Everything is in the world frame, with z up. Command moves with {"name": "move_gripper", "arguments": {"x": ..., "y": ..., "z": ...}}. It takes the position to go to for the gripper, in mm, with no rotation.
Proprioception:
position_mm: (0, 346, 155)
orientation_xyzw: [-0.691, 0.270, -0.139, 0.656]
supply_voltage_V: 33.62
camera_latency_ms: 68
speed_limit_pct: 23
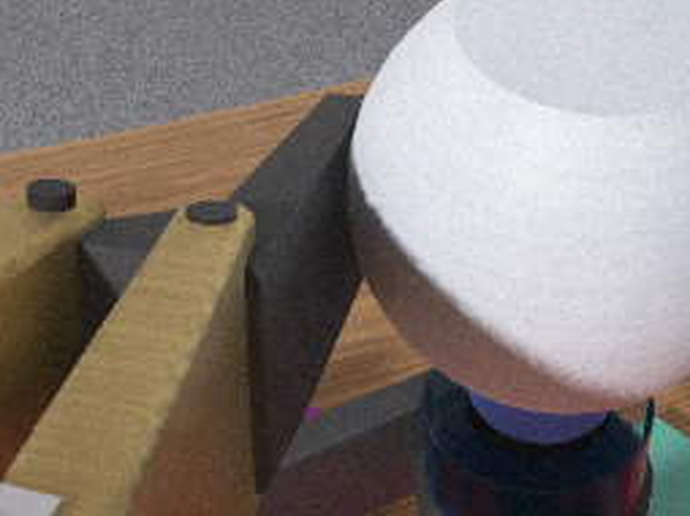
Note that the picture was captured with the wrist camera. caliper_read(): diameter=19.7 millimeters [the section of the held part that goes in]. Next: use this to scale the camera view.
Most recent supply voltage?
33.62 V
